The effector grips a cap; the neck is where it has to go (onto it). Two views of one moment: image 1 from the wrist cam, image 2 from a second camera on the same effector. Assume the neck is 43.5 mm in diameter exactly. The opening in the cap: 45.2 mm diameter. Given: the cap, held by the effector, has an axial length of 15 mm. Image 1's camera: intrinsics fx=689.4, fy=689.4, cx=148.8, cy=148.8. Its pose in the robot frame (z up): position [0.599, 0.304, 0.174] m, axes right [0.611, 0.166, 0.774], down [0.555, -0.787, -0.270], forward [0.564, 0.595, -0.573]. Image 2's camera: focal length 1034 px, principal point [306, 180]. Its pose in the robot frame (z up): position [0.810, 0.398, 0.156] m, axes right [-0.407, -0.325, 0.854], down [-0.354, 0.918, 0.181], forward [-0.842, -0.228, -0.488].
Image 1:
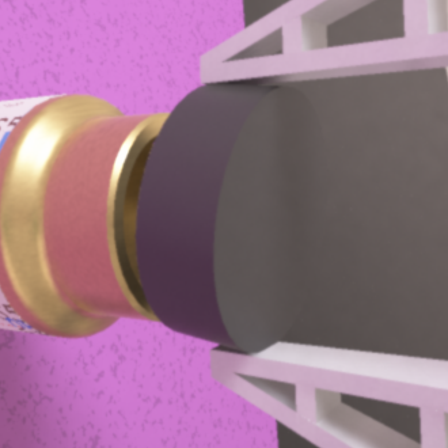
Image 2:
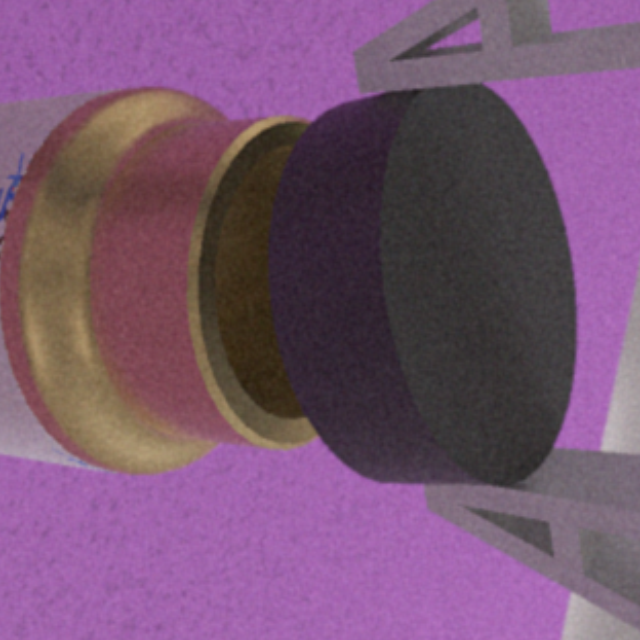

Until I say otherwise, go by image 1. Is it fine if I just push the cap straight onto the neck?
No. Tilt the cap's tail end 7° toward the top of the picture, pivoting on its leading end. Move the cap 0.17 cm toward the bottom of the picture and 0.42 cm to the far side. Then guide it straight on.

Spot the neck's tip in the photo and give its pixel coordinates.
[174, 216]

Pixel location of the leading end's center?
[207, 208]

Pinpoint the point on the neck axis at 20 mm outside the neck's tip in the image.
[262, 217]

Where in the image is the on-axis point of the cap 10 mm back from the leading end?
[253, 215]

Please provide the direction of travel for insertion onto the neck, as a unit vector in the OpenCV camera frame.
[-0.82, 0.04, 0.57]

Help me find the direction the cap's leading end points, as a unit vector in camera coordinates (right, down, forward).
[-0.82, -0.09, 0.56]

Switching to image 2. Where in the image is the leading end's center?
[387, 287]

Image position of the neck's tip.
[302, 280]

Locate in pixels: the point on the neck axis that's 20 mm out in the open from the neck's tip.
[438, 283]

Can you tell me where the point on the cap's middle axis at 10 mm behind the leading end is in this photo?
[455, 279]

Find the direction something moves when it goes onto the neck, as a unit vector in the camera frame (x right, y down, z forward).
[-0.82, 0.04, 0.57]

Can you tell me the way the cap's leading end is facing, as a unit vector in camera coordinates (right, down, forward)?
[-0.79, 0.16, 0.59]

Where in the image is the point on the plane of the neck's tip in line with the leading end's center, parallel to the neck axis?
[321, 285]

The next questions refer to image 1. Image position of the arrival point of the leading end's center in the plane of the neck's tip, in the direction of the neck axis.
[163, 207]

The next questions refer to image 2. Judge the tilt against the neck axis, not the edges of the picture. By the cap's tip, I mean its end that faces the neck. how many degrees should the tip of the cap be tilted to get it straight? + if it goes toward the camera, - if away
+3°

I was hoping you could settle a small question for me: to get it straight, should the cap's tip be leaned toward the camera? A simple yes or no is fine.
Yes

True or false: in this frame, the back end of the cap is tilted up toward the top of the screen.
True
